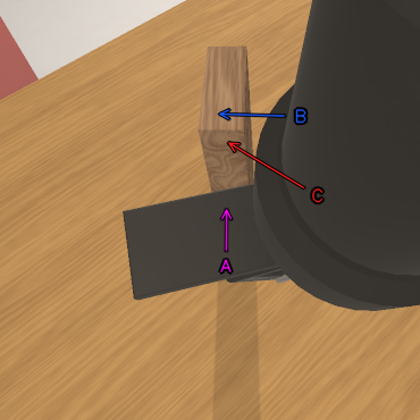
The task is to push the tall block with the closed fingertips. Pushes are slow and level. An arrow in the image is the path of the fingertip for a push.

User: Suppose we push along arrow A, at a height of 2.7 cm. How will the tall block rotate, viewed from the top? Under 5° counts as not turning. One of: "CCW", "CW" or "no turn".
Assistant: no turn
